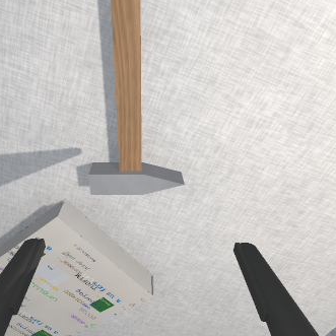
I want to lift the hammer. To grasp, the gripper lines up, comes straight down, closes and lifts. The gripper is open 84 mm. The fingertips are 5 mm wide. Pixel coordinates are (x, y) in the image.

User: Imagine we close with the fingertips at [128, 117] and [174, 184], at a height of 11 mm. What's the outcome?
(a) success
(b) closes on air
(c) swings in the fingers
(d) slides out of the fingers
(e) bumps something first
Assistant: e
